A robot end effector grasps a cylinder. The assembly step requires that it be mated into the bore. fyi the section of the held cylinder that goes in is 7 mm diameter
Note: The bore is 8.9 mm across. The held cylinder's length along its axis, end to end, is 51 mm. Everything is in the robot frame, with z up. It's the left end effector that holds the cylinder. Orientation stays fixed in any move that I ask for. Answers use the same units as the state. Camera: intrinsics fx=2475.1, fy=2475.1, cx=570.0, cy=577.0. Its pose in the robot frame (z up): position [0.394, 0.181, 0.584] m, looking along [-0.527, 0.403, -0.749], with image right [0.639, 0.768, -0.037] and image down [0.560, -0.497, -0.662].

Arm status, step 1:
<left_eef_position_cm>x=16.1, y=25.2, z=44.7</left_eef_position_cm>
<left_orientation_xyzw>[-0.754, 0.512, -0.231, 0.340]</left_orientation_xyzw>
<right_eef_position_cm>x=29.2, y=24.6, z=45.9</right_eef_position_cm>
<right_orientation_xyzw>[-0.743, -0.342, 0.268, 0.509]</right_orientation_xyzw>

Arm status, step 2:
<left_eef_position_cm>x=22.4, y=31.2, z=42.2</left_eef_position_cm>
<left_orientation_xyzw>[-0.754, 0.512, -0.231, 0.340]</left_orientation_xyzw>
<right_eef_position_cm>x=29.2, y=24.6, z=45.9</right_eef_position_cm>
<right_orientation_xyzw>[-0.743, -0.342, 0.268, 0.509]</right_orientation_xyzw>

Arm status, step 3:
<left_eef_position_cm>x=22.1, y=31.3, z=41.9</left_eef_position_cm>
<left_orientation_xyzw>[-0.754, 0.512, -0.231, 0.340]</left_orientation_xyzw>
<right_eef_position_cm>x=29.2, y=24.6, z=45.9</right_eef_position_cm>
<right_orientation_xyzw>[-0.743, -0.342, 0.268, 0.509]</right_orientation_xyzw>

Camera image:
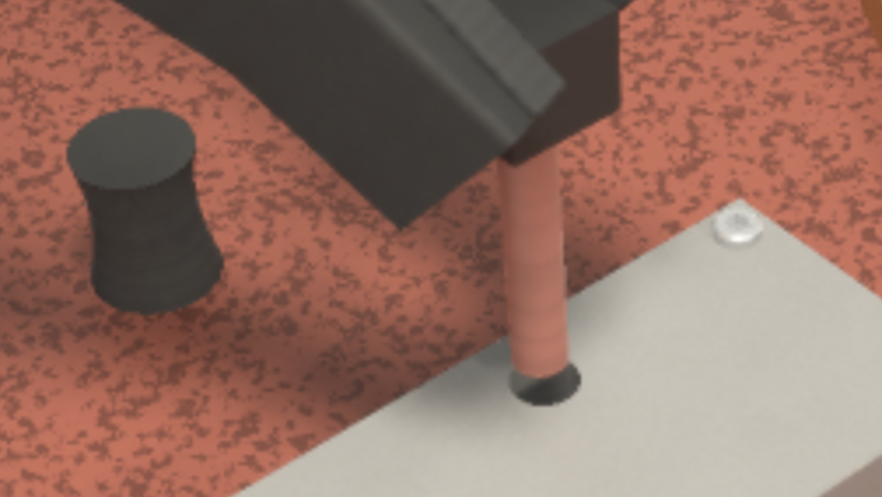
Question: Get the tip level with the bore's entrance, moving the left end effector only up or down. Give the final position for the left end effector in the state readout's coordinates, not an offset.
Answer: x=22.1, y=31.3, z=41.4
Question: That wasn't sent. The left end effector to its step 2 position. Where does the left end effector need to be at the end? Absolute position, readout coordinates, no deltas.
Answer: x=22.4, y=31.2, z=42.2
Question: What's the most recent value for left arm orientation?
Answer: [-0.754, 0.512, -0.231, 0.340]
